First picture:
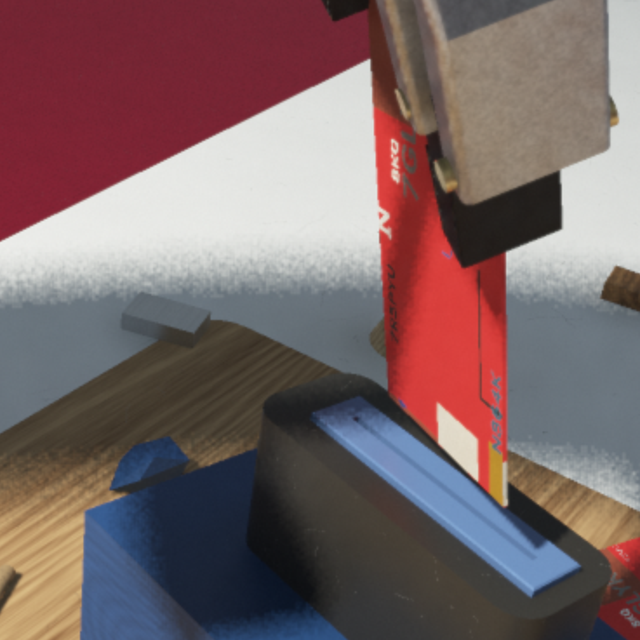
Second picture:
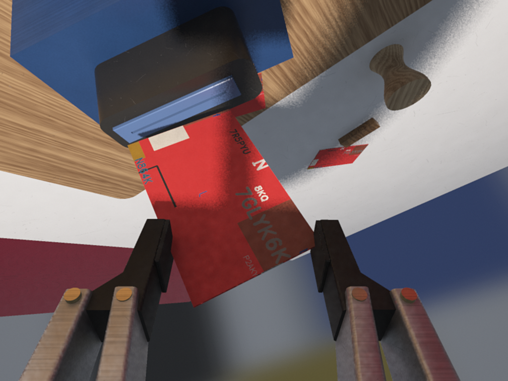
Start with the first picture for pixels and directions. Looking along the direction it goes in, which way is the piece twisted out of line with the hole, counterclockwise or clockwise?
It's twisted 19.3° clockwise out of line.
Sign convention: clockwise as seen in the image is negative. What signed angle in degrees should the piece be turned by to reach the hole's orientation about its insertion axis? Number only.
19.3
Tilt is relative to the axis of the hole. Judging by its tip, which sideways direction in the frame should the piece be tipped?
Left
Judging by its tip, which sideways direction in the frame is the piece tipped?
Right
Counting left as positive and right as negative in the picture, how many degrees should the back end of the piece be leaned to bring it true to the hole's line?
-13.2°
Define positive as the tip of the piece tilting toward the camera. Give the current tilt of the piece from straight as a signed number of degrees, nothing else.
5.4
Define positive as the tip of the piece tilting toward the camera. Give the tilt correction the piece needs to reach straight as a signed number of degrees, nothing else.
-5.4
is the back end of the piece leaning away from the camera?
yes
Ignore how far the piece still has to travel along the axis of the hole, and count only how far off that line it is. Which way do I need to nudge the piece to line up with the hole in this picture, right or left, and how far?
Right, 1 mm
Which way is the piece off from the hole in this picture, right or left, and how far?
Left, 1 mm
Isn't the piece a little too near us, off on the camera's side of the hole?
Yes
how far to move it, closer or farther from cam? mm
farther, 1 mm
